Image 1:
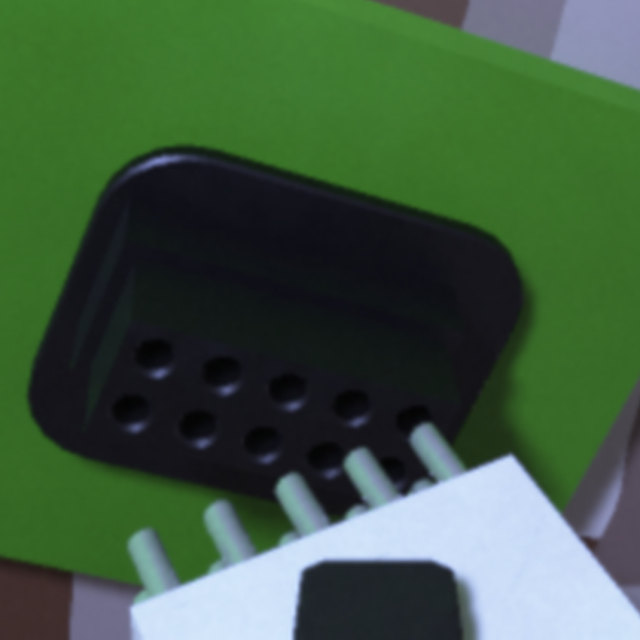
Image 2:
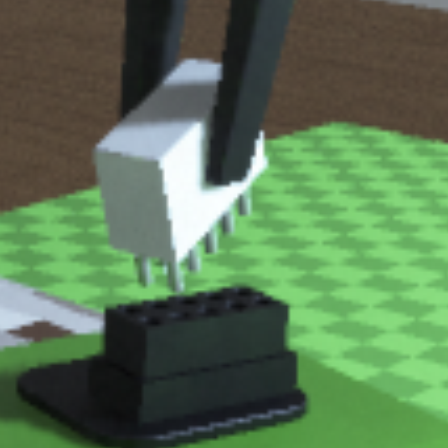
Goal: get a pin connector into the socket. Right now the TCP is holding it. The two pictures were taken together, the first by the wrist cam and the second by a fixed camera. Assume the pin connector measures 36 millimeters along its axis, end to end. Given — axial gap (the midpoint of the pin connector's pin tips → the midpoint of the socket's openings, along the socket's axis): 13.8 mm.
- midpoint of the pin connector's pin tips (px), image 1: (290, 515)
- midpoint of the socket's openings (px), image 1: (275, 418)
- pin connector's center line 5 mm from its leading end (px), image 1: (310, 549)
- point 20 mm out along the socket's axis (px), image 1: (284, 557)
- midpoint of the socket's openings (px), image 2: (197, 305)
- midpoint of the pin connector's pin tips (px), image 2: (196, 246)
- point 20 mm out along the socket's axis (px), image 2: (202, 219)
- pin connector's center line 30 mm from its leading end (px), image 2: (177, 131)
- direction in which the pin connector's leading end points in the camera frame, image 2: [0.17, 0.89, 0.42]
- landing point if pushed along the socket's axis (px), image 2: (192, 306)
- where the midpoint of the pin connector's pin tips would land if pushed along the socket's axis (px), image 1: (283, 422)
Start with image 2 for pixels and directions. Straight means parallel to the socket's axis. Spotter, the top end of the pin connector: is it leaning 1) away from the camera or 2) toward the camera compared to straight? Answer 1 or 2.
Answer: 2
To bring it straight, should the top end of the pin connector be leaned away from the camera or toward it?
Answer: Lean it 17.9 degrees away from the camera.
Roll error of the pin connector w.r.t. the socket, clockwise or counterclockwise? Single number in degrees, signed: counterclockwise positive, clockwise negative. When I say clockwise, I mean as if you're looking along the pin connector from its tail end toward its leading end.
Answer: +22.5
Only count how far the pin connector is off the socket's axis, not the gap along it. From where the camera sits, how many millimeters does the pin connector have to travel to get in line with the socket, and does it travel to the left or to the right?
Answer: 1.1 mm, to the right
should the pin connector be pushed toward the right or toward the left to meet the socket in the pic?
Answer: toward the right
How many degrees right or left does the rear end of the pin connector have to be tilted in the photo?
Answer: 10.4° right.
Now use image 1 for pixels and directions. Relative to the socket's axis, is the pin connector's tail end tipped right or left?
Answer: right
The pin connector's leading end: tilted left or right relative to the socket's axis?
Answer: left
